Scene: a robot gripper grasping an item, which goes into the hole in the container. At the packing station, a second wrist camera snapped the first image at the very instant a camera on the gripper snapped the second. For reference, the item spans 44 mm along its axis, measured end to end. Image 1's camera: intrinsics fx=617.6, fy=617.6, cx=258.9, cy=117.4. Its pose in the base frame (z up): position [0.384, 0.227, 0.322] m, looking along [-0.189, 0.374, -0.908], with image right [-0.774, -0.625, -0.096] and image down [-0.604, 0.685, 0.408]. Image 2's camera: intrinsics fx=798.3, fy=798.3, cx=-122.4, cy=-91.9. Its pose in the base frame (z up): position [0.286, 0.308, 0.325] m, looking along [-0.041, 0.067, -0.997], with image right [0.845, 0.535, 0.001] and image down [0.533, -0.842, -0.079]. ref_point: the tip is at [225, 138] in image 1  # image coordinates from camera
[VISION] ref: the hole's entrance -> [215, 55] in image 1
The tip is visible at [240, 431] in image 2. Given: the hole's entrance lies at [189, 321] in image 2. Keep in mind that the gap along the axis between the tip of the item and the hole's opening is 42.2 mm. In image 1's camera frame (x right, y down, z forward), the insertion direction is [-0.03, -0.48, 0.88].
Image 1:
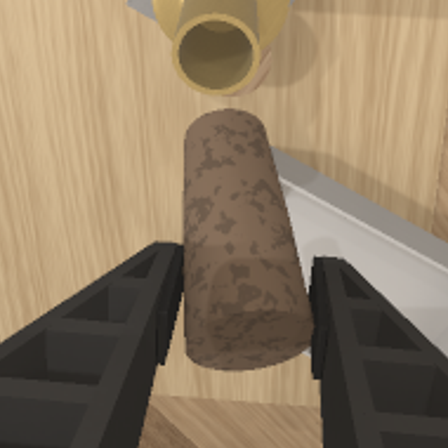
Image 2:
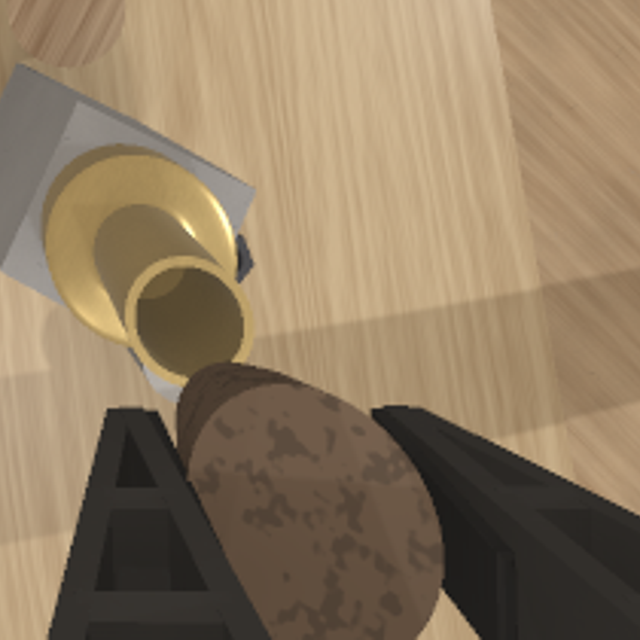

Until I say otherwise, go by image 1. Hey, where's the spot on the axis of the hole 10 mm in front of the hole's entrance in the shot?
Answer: [214, 71]
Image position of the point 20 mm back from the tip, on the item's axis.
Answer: [235, 217]
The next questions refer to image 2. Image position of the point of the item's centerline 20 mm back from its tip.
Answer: [264, 461]
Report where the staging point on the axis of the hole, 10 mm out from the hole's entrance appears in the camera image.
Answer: [203, 342]
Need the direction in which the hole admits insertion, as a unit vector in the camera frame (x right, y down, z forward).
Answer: [0.13, 0.14, 0.98]
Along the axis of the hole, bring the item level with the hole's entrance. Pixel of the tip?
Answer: [170, 320]
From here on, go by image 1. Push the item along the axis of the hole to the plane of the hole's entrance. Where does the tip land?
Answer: [228, 57]
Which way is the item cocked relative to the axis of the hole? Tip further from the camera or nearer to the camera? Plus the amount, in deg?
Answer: 16° nearer
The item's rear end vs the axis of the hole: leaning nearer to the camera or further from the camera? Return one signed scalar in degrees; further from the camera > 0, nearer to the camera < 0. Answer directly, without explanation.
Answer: 16
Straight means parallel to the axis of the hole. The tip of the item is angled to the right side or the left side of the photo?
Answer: It is angled to the left side.
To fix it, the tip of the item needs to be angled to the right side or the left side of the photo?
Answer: It needs to be angled to the right side.
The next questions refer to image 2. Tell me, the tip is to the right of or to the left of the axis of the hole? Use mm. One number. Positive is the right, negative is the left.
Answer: -3
